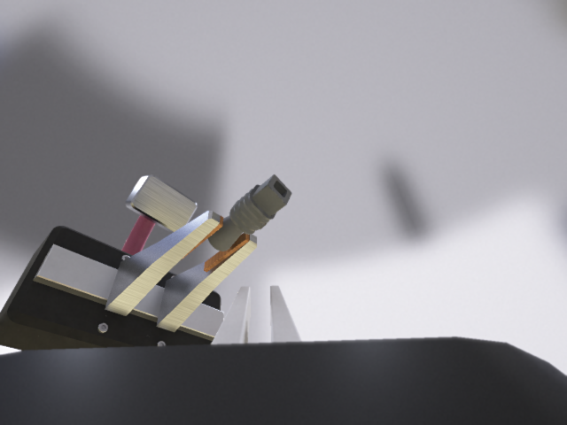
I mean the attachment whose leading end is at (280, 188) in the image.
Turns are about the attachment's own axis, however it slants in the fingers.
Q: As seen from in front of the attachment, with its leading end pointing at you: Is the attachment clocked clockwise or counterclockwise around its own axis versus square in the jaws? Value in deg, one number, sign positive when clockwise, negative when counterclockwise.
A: 23
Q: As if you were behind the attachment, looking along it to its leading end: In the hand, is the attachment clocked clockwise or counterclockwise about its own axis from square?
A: counterclockwise
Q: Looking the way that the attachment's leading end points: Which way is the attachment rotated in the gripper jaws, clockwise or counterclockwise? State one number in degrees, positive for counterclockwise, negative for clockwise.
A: 23
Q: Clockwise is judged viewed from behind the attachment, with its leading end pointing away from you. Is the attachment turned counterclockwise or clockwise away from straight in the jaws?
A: counterclockwise
